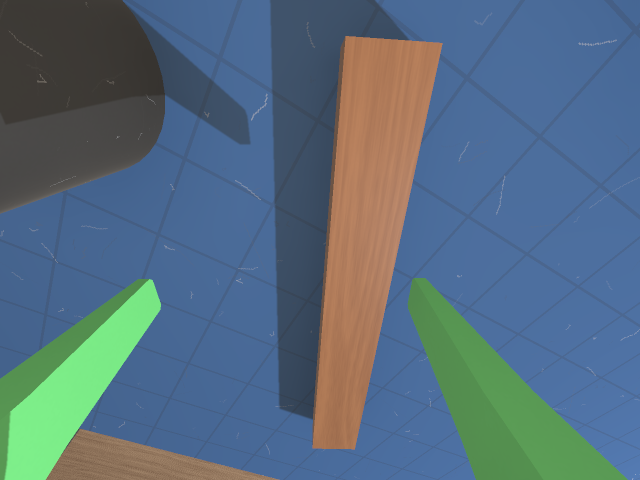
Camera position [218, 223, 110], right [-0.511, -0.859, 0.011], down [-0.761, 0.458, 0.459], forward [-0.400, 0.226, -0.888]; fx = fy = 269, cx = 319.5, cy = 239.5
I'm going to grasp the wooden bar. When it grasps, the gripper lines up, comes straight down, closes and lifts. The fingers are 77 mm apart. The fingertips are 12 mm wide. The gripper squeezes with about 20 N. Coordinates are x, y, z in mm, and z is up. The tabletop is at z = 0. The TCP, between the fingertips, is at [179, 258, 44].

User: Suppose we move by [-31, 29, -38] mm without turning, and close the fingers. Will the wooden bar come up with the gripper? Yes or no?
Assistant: No
